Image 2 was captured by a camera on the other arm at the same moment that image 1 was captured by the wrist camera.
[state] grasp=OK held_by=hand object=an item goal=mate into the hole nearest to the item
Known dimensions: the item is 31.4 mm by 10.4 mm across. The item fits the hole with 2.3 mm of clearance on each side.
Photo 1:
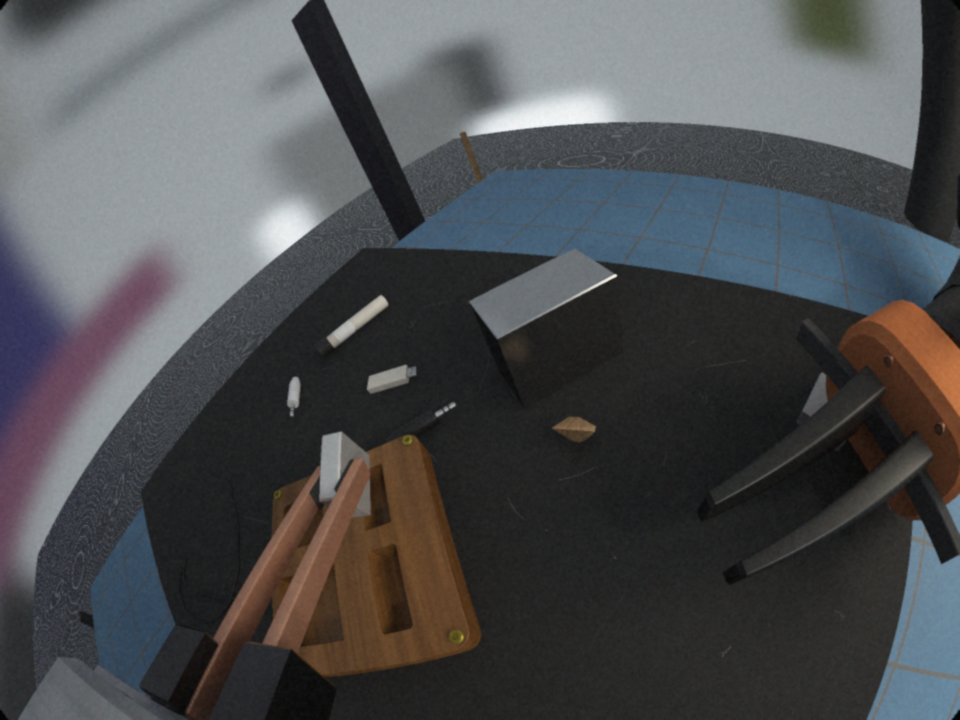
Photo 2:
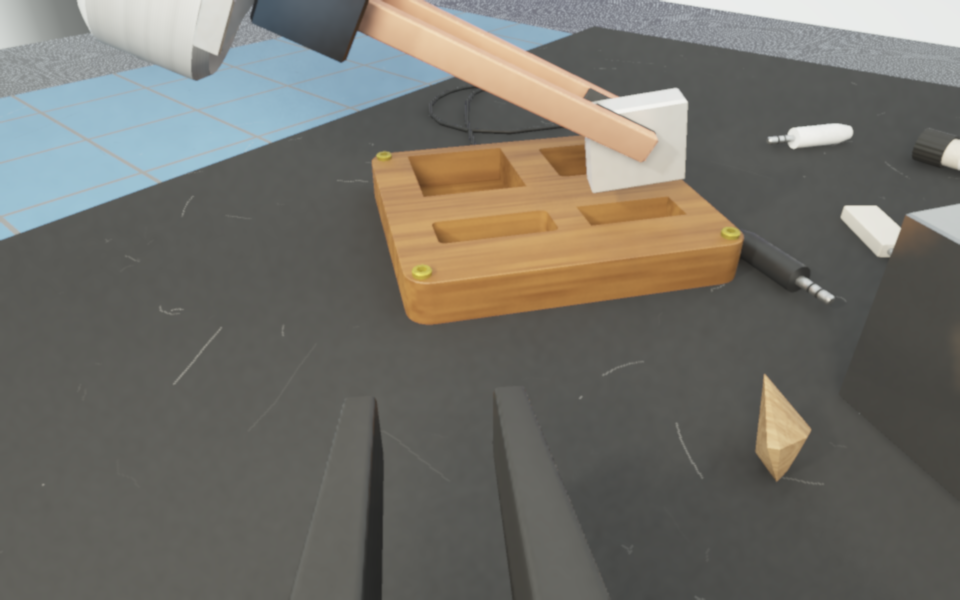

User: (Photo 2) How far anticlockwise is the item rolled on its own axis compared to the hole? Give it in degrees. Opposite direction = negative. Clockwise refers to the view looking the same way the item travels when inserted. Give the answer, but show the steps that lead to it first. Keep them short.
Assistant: Across its leading end, its midline runs from (592, 186) to (677, 173)
Matched to the hole, that would run from (594, 190) to (674, 169)
So it's rolled about 11° clockwise
=> -11
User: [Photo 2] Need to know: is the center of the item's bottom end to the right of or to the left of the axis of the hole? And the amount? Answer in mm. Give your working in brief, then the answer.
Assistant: Leading end at (635, 180), hole at (631, 210)
Gap along the axis ≈ 11.8 mm
Pushed straight in, it lands at (631, 210)
Its miss has a component of 0.1 px to the left
Scale that way ≈ 2.85 px/mm
Offset = 0.1 / 2.85 = 0.0 mm
=> 0.0 mm
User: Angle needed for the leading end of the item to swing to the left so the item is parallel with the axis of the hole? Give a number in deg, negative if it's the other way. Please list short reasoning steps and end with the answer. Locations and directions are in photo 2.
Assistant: Leading end at (635, 180)
20 mm back along its center line: (634, 127)
If it were straight, that would be at (642, 124)
The difference has a component of 7.4 px to the left
At about 3.08 px/mm, that's 7.4 / 3.08 = 2.4 mm
Its back end leans asin(2.4 / 20) = 7° that way, so its leading end points to the right
=> 7
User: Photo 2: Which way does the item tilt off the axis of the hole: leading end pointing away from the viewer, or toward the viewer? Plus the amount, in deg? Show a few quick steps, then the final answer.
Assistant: If it were straight, the item would be seen about 66° from end-on
It's seen about 59° from end-on
Its back end leans 66 - 59 = 7° toward the viewer, so its leading end points away from the viewer
=> away, 7 degrees
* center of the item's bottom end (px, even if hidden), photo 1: (361, 486)
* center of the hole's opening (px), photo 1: (373, 496)
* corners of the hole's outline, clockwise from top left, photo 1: (358, 472), (381, 463), (391, 522), (365, 531)
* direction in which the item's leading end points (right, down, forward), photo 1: [0.21, 0.58, 0.79]
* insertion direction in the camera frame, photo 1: [0.31, 0.67, 0.68]
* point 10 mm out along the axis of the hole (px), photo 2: (634, 184)
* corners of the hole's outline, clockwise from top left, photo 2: (576, 206), (668, 196), (687, 214), (591, 225)
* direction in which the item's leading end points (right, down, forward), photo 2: [0.15, 0.77, 0.63]
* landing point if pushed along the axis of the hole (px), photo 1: (373, 496)
